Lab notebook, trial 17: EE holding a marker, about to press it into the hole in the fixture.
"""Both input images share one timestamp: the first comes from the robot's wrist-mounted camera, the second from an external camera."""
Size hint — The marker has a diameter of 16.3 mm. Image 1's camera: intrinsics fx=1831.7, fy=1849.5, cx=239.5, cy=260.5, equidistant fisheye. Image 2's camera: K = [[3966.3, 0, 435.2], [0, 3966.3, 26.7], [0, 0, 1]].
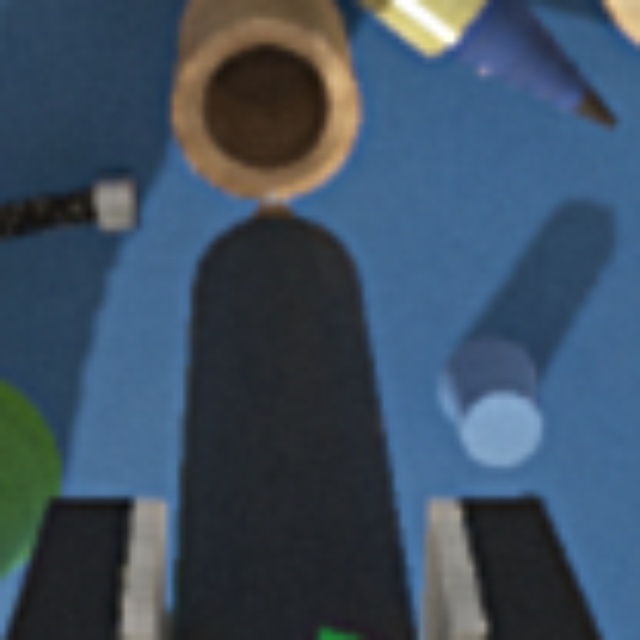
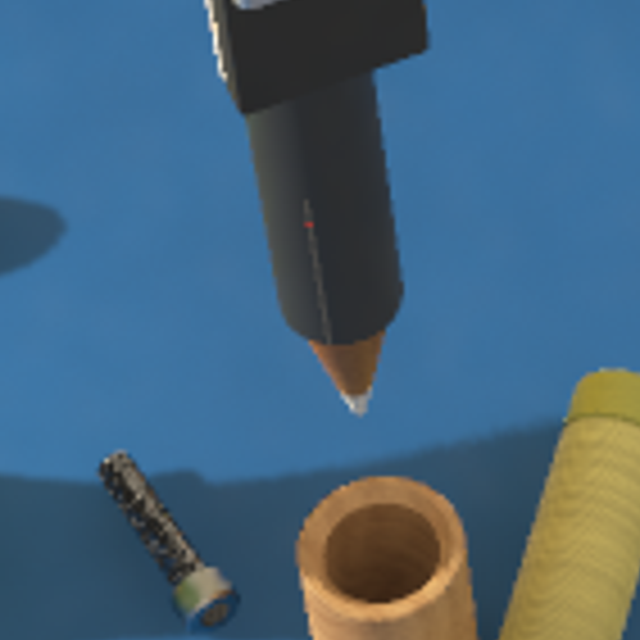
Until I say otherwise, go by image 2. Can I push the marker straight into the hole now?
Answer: Yes. It's lined up and straight, so slide it straight in.
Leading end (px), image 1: (272, 201)
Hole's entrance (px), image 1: (266, 111)
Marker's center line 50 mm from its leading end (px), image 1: (281, 400)
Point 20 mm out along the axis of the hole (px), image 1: (269, 161)
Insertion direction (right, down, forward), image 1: [0.00, -0.36, 0.93]
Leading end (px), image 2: (359, 410)
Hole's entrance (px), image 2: (380, 546)
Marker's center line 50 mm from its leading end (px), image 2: (323, 185)
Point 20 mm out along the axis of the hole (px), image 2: (368, 468)
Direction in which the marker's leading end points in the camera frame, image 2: [0.07, 0.64, 0.77]
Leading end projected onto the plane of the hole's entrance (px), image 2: (381, 545)
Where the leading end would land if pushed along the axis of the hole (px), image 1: (266, 111)
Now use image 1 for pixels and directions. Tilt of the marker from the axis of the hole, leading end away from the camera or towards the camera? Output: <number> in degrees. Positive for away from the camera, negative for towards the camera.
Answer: +0.2
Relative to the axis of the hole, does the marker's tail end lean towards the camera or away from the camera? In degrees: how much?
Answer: Towards, 0.2°
